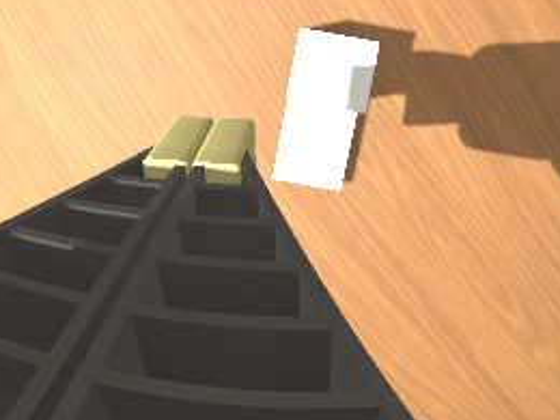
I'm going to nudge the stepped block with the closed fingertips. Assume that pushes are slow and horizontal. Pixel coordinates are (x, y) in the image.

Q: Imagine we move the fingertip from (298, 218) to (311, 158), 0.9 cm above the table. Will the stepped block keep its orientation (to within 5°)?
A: Yes
